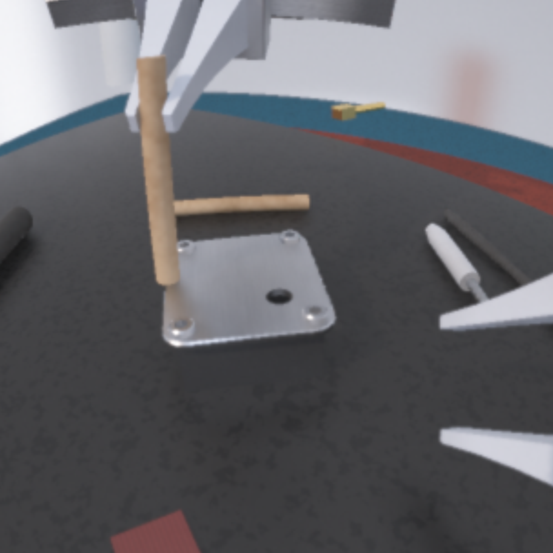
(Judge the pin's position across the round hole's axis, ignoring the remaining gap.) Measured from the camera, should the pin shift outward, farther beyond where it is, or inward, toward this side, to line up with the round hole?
Inward
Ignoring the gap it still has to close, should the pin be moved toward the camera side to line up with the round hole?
Yes
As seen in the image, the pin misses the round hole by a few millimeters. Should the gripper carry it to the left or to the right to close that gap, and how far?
To the right, 30.7 mm
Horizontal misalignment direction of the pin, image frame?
left
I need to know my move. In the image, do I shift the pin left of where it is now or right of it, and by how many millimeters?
Right of it, 30.7 mm
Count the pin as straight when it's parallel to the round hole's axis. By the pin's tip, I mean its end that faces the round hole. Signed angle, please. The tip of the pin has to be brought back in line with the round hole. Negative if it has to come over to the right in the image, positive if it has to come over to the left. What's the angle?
-3.3°
